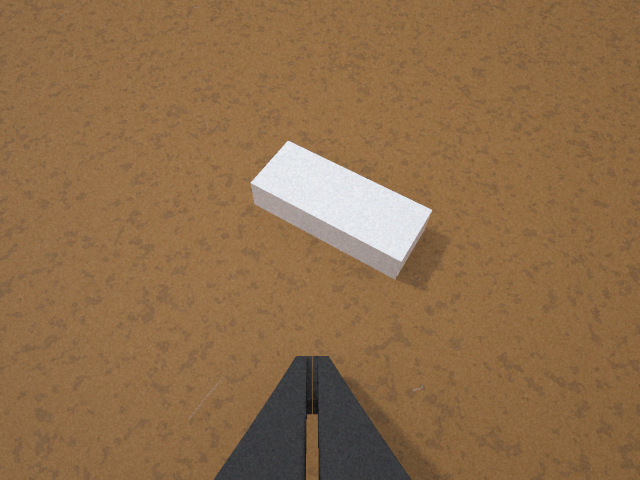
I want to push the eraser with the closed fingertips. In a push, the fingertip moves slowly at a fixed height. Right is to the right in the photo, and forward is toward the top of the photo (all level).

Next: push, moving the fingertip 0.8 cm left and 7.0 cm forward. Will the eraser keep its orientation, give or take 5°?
No.

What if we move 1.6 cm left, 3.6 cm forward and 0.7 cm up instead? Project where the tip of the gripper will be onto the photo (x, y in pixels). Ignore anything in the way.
[261, 234]

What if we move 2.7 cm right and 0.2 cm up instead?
[411, 361]
